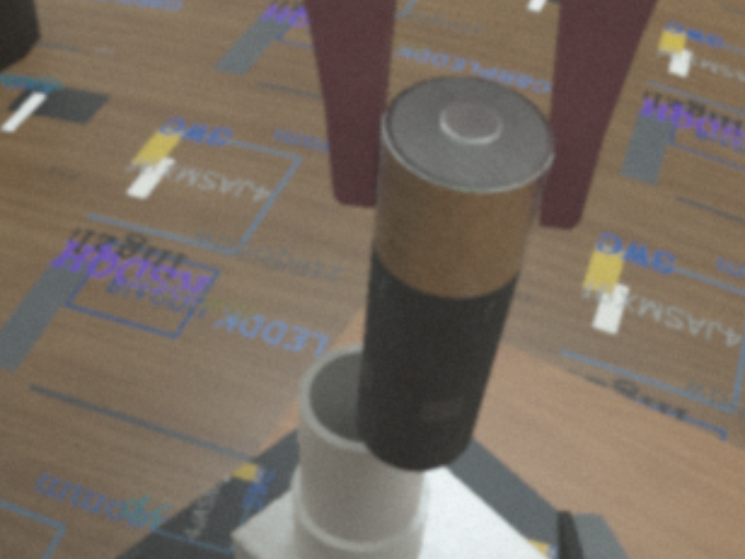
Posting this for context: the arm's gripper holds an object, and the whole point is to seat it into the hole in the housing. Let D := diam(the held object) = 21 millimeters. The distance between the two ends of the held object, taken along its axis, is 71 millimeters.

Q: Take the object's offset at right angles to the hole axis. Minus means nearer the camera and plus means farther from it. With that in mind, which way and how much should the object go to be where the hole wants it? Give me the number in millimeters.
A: +6.8 mm
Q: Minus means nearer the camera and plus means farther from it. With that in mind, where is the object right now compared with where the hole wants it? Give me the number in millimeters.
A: -6.8 mm
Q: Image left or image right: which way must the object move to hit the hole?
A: Image left
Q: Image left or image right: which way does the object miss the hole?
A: Image right
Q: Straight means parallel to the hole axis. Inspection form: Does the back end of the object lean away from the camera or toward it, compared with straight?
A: The back end leans 6° toward the camera.
